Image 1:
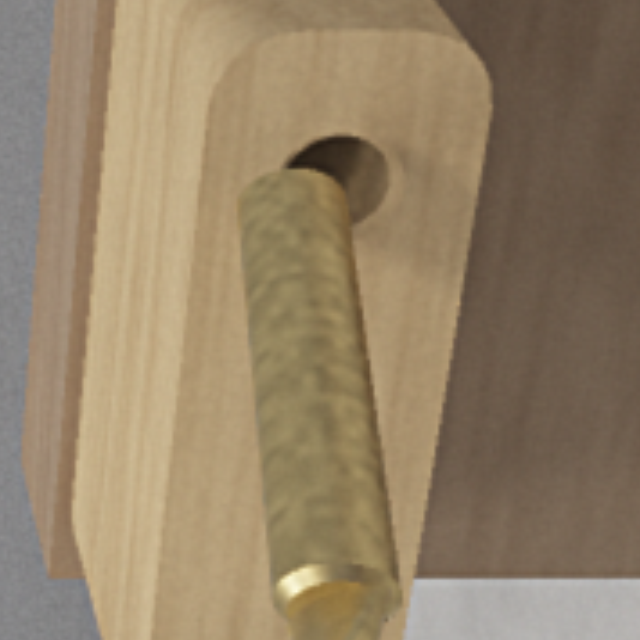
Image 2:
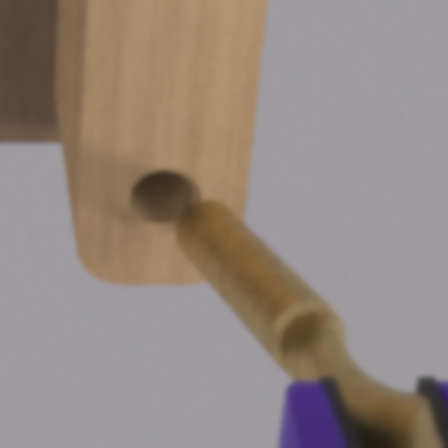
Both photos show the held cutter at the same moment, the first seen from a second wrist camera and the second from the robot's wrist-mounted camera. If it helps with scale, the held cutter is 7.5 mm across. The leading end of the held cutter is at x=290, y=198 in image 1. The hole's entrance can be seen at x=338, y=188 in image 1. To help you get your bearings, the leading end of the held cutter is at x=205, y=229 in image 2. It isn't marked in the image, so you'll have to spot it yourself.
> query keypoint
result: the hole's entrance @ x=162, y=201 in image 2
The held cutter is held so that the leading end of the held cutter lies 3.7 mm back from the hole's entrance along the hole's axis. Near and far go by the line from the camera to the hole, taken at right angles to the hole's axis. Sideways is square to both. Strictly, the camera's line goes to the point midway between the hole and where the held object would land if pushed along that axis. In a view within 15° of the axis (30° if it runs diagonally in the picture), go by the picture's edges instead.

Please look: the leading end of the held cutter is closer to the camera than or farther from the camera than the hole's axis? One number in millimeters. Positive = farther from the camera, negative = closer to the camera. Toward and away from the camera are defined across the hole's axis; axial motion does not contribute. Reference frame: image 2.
2.4
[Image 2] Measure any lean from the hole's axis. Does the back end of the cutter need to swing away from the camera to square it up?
Yes
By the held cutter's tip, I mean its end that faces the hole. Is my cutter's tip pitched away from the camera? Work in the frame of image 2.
Yes.
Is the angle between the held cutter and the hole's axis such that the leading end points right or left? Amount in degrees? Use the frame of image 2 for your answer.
11.3 degrees left
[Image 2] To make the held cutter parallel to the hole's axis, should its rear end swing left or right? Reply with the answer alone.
Left
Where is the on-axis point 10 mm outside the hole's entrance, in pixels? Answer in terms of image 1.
x=378, y=258
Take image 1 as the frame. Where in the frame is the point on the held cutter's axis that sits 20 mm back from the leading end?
x=317, y=429
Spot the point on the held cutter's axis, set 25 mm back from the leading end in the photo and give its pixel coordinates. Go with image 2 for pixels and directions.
x=280, y=309
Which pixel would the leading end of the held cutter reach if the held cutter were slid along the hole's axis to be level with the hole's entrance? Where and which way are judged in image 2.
x=199, y=209
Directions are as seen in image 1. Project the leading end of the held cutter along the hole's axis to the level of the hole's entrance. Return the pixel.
x=277, y=173
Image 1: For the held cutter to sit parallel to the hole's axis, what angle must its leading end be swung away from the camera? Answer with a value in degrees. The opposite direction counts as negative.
12.8
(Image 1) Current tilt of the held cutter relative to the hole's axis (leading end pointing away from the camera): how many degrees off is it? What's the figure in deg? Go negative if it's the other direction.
-12.8
